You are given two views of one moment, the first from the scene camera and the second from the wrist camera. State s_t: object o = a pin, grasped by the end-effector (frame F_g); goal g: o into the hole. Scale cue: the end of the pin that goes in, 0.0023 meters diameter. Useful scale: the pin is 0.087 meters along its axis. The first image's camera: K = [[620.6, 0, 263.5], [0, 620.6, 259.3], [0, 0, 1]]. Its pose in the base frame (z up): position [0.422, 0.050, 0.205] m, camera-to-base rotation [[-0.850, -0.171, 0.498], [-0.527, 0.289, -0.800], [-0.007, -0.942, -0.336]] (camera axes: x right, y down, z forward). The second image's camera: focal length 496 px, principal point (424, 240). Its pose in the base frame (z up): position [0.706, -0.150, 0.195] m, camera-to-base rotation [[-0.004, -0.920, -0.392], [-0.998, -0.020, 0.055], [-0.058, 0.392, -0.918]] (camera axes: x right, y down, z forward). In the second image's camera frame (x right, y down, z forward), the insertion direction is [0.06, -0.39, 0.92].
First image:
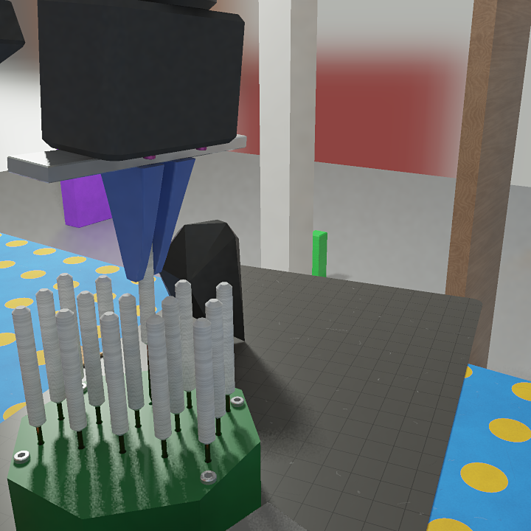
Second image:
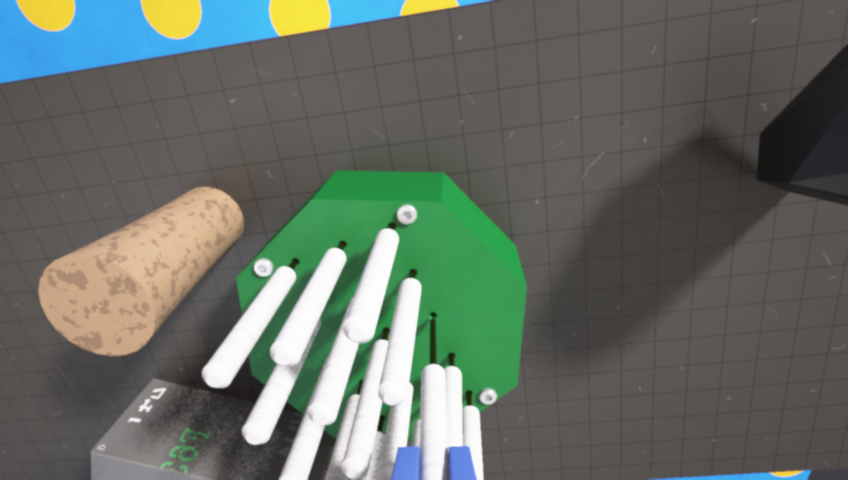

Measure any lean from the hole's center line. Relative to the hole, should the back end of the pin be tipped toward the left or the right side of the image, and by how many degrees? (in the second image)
Toward the left side, 3 degrees

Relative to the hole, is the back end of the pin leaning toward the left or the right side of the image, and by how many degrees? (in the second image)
Toward the right side, 3 degrees

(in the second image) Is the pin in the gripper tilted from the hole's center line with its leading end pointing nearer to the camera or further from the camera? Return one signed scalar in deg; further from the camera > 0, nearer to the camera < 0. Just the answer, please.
1
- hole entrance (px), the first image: (152, 403)
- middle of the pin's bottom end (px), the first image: (151, 401)
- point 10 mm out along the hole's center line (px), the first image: (150, 385)
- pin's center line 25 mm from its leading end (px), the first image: (149, 355)
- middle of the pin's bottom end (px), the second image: (432, 317)
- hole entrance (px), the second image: (433, 315)
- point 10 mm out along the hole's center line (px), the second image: (431, 330)
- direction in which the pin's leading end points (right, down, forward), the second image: [0.01, -0.39, 0.92]
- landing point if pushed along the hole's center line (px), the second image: (432, 315)
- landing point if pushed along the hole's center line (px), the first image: (151, 403)

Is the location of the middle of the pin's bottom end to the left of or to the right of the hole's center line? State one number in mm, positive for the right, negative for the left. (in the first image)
-0.1

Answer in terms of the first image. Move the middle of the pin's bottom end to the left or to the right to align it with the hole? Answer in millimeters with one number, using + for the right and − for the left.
0.1
